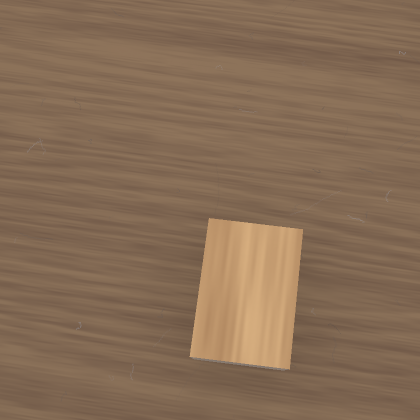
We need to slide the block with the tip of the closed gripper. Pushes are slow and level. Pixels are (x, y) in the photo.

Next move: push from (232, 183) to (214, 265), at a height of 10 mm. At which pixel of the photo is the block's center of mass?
(247, 296)

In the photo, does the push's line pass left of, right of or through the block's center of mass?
Left of it

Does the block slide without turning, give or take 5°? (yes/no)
no
